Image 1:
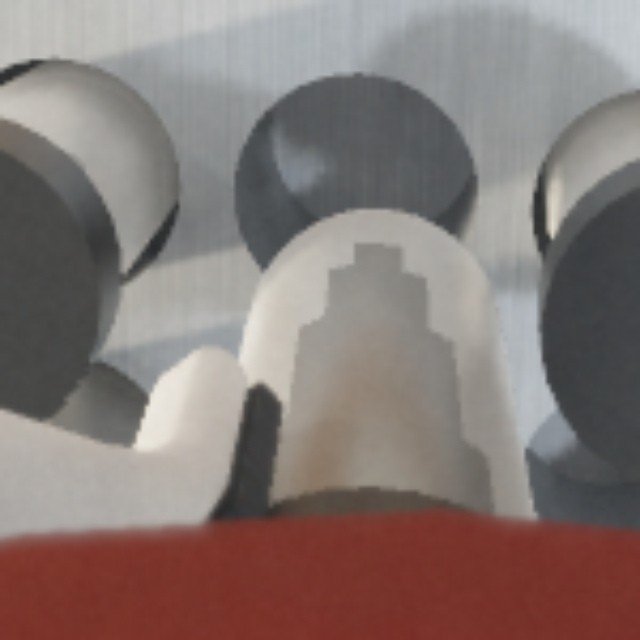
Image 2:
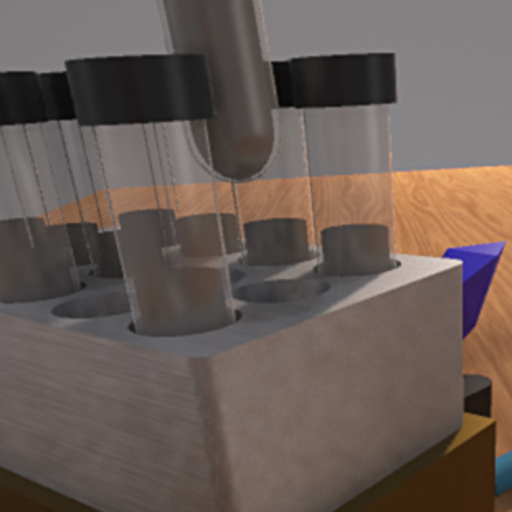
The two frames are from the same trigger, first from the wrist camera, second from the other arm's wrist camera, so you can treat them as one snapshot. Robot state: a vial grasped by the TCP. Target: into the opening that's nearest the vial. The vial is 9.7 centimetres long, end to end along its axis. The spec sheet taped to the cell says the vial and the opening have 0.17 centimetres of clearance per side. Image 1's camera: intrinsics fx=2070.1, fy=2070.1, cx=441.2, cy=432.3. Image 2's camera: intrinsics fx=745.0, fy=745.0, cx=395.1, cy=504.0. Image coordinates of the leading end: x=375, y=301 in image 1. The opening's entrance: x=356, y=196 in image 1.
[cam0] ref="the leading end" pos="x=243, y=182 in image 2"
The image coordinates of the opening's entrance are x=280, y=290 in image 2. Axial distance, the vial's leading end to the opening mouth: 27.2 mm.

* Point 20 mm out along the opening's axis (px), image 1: x=345, y=234
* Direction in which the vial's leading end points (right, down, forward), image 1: [-0.02, -0.34, 0.94]
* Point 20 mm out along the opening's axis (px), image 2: x=271, y=211
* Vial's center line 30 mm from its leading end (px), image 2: x=216, y=42
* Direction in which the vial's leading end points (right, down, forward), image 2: [0.11, 0.86, 0.50]
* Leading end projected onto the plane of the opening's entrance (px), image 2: x=258, y=291
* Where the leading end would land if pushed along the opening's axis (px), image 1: x=387, y=243

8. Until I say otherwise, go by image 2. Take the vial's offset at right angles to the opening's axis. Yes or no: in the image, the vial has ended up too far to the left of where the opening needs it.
Yes

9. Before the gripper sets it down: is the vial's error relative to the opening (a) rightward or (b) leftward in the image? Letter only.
b

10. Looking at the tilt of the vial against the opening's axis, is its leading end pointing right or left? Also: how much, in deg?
Right, 3°

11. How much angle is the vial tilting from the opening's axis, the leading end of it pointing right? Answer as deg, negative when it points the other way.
3

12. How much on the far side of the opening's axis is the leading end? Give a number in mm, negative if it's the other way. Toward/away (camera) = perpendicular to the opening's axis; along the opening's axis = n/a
1.2

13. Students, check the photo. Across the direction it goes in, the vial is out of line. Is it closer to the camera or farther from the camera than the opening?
Farther

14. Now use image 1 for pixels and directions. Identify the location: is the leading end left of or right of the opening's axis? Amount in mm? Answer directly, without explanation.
Right, 3.4 mm

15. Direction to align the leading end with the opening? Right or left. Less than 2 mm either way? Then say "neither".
Left
